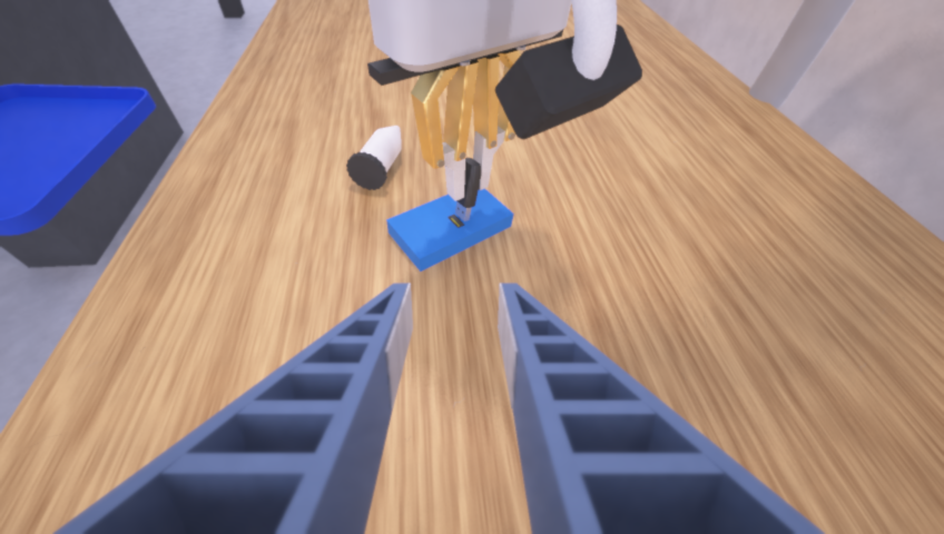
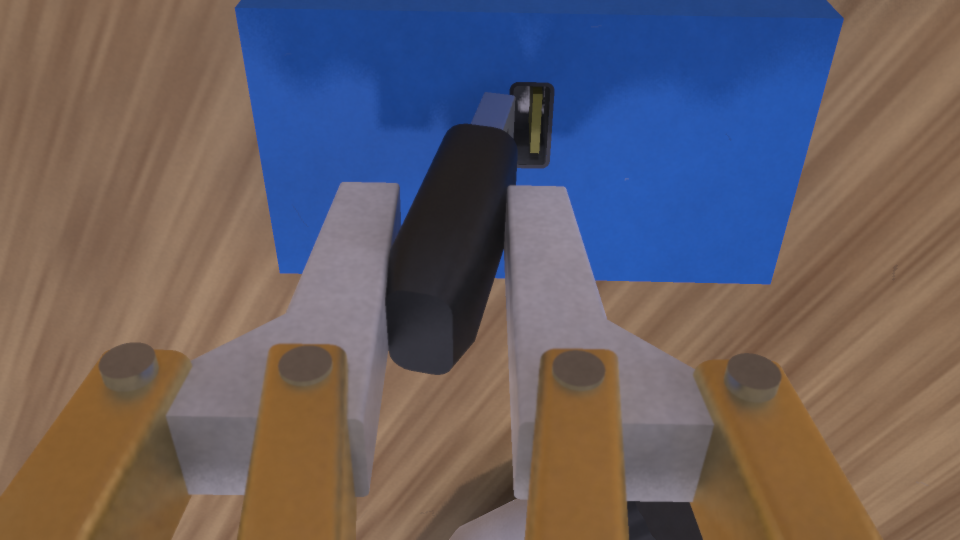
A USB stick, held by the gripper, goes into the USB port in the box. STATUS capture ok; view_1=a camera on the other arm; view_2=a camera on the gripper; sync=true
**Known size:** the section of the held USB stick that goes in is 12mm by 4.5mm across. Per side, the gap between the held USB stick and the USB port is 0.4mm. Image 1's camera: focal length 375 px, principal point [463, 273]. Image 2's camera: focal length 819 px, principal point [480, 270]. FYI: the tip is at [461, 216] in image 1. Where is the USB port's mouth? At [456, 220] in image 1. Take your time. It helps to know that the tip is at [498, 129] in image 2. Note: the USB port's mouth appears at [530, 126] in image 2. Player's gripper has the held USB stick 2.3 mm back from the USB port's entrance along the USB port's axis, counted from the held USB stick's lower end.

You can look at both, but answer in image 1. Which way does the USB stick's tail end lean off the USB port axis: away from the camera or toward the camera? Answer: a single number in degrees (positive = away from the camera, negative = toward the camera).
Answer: 11
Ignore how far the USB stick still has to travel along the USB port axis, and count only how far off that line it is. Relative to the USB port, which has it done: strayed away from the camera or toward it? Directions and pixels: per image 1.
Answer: away
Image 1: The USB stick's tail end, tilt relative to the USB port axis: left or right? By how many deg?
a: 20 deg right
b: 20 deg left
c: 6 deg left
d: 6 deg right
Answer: d
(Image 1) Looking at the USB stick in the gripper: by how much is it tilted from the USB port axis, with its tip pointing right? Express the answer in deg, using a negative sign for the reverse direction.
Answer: -6
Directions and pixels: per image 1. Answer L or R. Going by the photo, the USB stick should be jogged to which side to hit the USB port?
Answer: L
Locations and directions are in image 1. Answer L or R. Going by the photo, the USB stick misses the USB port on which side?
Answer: R
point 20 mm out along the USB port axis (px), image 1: [457, 199]
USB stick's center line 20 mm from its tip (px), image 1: [466, 192]
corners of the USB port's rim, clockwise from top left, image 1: [448, 217], [454, 214], [464, 224], [458, 227]
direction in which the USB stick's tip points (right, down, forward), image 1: [-0.16, 0.75, 0.64]
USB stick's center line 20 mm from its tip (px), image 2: [467, 211]
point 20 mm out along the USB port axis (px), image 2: [533, 197]
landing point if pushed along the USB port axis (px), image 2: [498, 122]
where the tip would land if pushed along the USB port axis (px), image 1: [461, 219]
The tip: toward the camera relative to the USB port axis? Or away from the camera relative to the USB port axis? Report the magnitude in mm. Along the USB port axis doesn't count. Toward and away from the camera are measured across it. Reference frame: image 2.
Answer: 1 mm toward
